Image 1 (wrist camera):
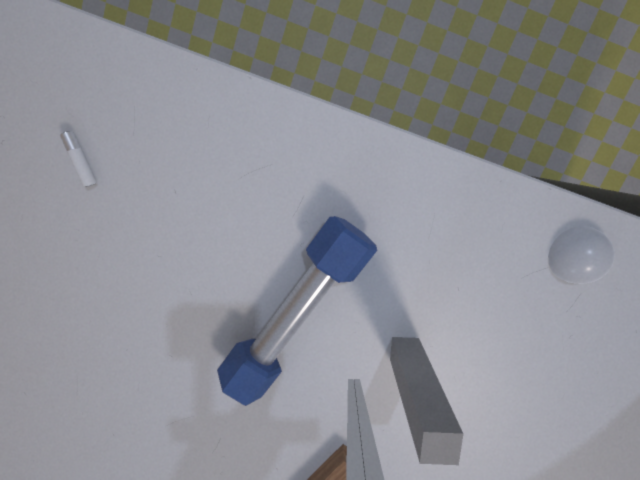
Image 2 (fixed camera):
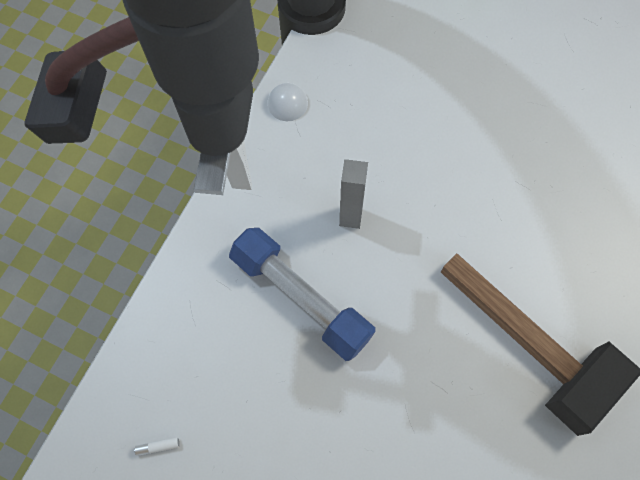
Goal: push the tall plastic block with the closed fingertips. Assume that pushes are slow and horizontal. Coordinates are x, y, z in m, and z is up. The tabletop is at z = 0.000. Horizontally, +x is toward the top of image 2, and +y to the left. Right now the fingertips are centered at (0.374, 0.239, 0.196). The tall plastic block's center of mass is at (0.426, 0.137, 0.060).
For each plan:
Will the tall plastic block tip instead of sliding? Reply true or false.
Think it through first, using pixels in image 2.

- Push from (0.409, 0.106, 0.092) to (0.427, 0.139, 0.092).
Center of mass: (352, 196)
Path: (384, 199) to (352, 183)
The push is 0.092 m up, and the edge of the base is 0.014 m past the center of mass.
Tipping takes table friction over about 0.2, and most tables have more.
Answer: true
